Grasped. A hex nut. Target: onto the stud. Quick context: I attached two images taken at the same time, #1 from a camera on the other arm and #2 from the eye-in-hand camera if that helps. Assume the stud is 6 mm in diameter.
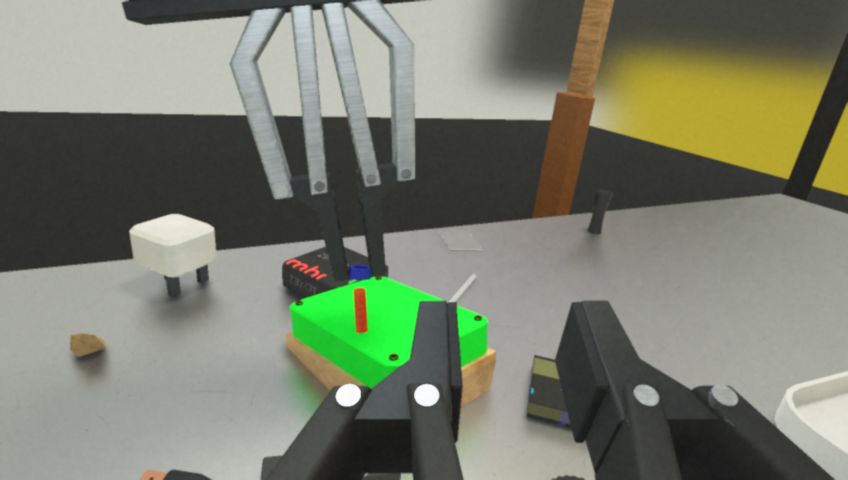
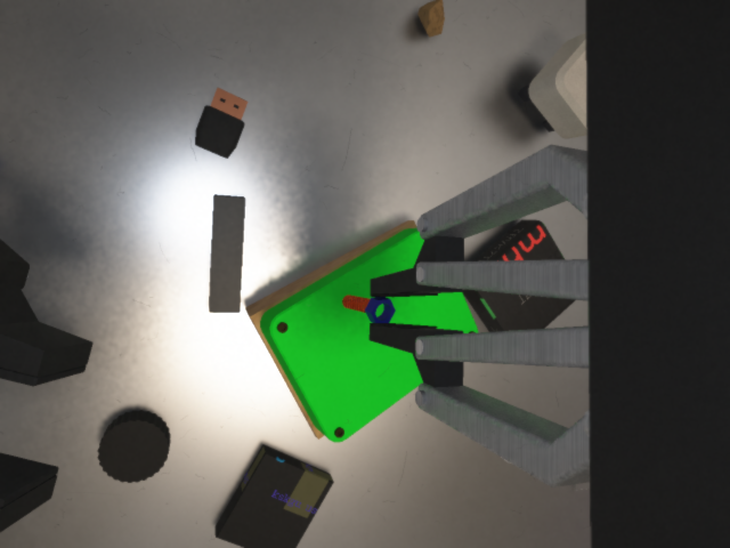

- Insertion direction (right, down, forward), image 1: [0.02, 0.96, 0.28]
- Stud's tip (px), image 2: [369, 306]
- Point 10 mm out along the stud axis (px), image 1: [358, 269]
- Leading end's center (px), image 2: [376, 308]
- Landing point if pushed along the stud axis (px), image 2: [369, 307]
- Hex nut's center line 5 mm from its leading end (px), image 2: [383, 311]
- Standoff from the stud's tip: 5.9 mm
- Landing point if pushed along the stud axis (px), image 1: [360, 289]
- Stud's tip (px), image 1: [359, 289]
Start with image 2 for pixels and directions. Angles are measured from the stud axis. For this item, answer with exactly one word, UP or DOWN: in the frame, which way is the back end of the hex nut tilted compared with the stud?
DOWN
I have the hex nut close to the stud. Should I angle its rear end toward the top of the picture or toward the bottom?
Top
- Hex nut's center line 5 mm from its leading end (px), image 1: [360, 267]
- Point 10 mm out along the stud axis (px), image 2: [381, 308]
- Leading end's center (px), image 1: [359, 277]
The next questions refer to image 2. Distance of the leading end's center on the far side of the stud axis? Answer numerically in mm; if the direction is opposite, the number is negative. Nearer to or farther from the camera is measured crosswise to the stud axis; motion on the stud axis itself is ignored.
+0.1
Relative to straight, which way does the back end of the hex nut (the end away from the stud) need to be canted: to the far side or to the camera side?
Camera side
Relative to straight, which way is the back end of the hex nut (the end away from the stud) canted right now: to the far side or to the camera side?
Far side
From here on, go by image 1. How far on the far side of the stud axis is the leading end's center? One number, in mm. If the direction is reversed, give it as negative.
+0.1
